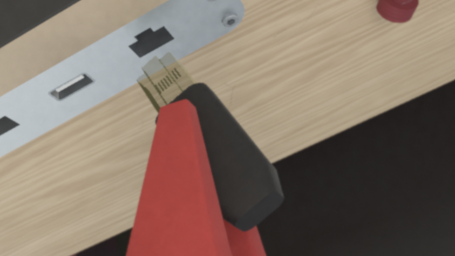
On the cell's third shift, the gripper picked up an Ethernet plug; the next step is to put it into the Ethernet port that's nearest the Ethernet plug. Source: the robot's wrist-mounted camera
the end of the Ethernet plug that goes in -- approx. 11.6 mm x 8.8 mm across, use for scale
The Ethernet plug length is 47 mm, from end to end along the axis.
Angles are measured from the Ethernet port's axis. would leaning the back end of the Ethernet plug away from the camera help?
yes

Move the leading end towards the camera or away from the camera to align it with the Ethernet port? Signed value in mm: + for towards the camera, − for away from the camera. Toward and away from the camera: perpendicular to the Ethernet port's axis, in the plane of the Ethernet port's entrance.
-1.9

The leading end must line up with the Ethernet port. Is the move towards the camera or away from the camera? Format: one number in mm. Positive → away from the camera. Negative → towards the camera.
1.9

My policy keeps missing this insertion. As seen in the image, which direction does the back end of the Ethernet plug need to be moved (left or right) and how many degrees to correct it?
Left, 14 degrees

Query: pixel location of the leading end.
(158, 70)

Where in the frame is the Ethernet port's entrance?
(151, 42)

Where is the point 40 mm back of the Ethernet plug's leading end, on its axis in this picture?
(241, 186)

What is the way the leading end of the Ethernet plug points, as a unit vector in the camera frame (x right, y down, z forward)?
[-0.46, -0.57, 0.69]

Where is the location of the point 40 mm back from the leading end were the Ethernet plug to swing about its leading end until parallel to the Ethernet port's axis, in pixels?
(202, 209)

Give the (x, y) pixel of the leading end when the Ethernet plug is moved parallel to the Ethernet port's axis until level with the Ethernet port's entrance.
(148, 38)
